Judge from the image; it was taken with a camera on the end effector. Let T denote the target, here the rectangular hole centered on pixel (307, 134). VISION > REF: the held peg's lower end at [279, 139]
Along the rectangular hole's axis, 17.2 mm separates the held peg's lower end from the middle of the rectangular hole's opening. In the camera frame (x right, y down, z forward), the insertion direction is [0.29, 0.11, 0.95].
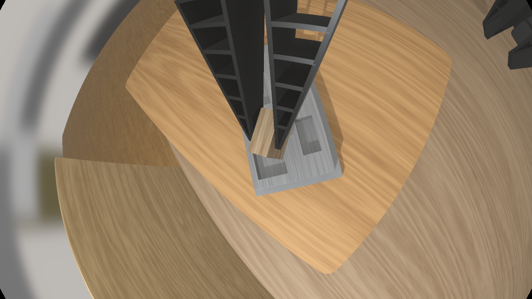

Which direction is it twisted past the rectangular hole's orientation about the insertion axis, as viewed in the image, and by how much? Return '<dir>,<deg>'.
clockwise,31.3
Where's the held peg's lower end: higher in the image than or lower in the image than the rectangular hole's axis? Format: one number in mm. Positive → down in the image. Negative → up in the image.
6
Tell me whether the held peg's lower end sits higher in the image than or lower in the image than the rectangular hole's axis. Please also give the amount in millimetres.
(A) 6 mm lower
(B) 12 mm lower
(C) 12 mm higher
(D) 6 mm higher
A
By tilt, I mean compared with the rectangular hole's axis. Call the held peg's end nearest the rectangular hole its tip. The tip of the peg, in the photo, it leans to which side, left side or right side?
right
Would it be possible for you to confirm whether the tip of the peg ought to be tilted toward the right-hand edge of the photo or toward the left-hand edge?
It ought to be tilted toward the left-hand edge.
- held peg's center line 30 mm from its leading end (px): [267, 133]
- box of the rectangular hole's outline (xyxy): [294, 114, 321, 155]
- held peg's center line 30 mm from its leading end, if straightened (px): [270, 132]
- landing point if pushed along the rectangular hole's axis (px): [283, 142]
